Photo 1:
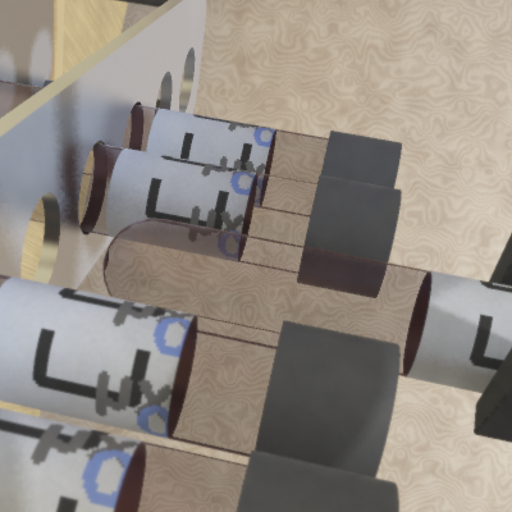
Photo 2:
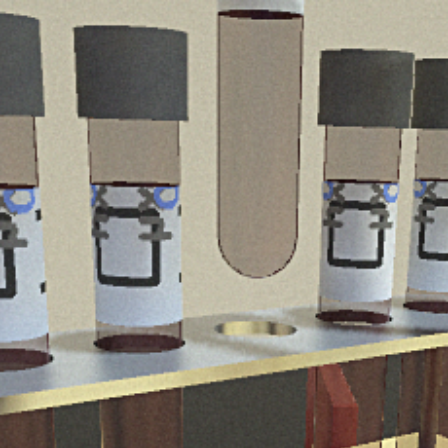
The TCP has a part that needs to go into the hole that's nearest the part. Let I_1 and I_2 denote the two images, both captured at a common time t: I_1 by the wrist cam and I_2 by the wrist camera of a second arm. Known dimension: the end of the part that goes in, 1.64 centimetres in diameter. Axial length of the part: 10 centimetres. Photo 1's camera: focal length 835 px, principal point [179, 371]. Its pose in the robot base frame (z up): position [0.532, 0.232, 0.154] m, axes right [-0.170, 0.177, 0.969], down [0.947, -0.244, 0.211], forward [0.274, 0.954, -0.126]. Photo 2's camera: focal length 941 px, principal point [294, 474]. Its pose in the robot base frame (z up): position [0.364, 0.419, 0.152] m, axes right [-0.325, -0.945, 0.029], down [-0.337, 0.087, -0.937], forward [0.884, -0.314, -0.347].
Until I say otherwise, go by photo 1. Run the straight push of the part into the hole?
Yes. It's lined up and straight, so push it straight in.
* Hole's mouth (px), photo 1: [41, 247]
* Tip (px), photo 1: [106, 260]
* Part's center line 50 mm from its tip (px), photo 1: [420, 324]
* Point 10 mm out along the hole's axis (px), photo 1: [101, 259]
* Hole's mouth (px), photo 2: [255, 329]
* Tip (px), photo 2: [256, 277]
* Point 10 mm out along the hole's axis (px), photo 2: [255, 281]
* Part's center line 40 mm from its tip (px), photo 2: [259, 68]
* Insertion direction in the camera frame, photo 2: [-0.03, 0.94, 0.35]
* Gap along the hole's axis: 10.9 mm
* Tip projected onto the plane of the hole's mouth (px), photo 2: [256, 329]
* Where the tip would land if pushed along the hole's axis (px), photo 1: [41, 247]

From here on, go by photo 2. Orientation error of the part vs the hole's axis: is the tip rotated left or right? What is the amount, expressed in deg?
0 deg
